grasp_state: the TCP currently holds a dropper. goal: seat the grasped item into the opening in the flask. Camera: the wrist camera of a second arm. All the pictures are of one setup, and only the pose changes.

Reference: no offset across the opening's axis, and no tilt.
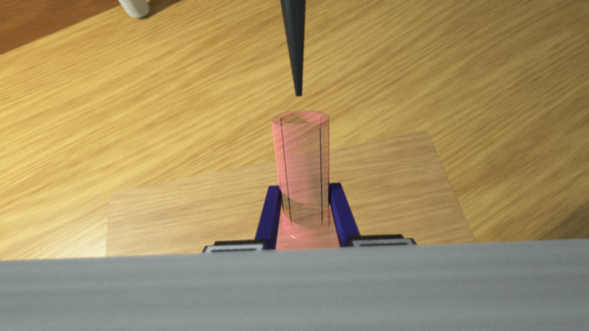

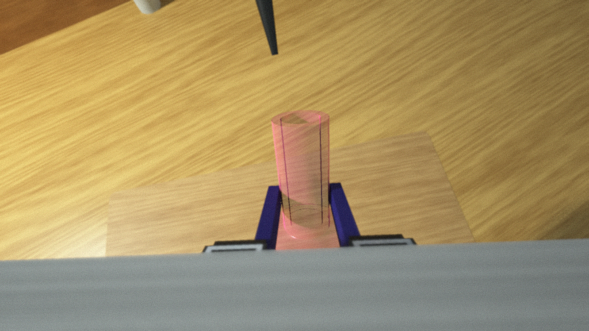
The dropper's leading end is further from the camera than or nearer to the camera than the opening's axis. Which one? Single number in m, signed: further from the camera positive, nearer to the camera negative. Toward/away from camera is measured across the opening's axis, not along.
0.0062
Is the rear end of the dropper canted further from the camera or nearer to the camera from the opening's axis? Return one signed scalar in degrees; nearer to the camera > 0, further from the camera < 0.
-2

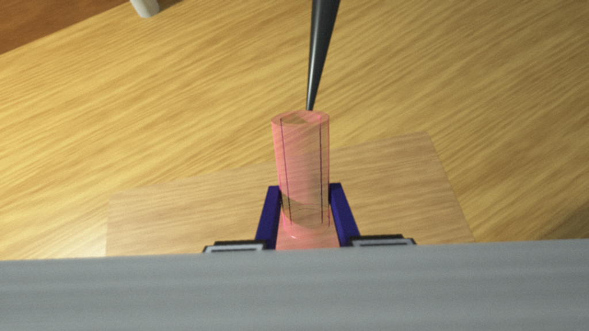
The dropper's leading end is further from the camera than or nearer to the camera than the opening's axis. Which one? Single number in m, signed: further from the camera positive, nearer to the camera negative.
-0.0052
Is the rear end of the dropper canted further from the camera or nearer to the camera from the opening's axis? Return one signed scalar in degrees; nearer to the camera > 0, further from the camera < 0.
-18

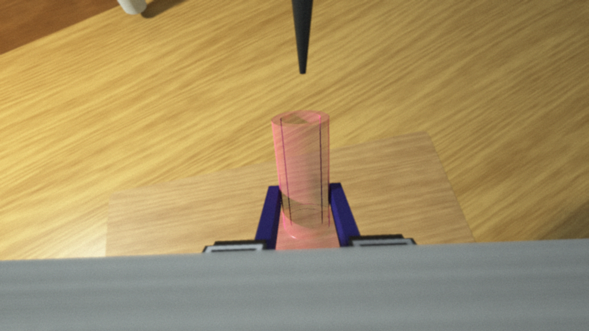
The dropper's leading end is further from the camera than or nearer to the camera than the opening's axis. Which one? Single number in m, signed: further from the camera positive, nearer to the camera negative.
0.0038
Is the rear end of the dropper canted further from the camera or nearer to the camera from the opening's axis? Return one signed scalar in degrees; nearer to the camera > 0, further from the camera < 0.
14

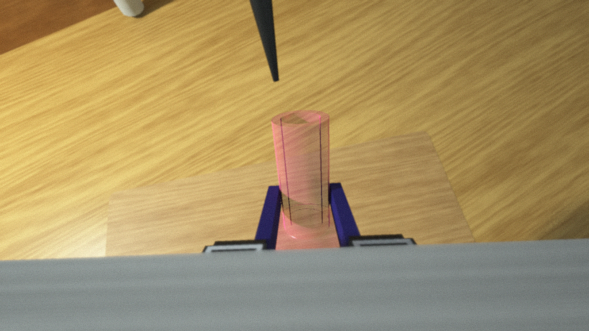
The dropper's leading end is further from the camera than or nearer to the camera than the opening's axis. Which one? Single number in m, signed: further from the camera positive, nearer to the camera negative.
0.0101
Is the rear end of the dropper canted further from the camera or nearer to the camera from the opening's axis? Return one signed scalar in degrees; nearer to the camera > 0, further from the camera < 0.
6

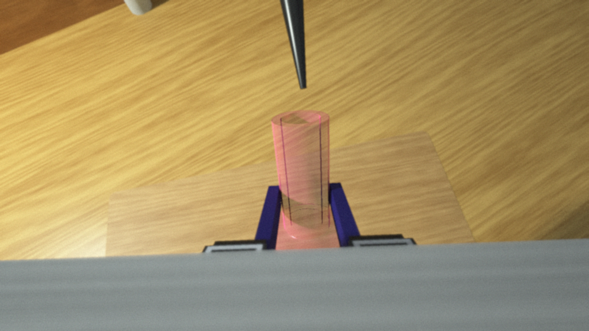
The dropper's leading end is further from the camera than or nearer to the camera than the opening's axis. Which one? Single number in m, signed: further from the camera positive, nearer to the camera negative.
0.0013
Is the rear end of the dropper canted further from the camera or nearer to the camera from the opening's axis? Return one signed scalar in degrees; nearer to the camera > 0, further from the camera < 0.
-20

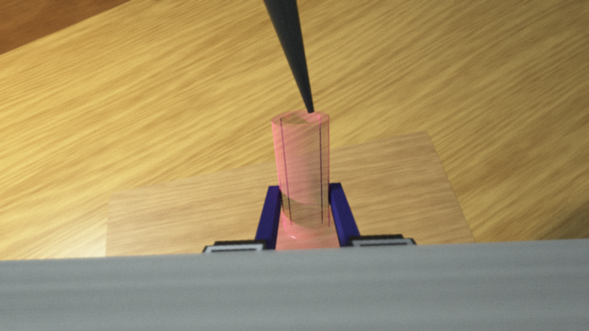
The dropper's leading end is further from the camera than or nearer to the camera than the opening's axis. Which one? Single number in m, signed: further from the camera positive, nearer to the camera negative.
-0.0028
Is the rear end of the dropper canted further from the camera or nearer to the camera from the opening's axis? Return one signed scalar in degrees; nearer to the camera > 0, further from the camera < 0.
7

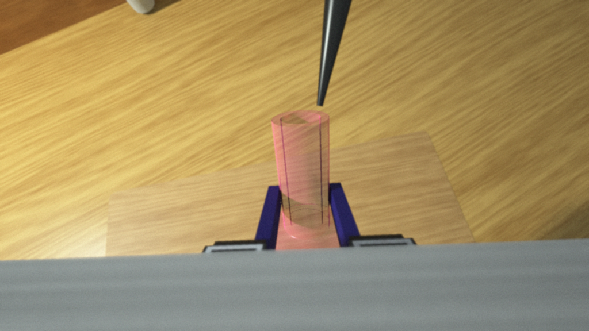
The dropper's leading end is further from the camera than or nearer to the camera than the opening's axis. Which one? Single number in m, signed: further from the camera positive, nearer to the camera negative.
0.0027
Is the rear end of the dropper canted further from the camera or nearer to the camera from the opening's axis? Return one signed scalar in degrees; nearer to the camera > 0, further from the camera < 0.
-11
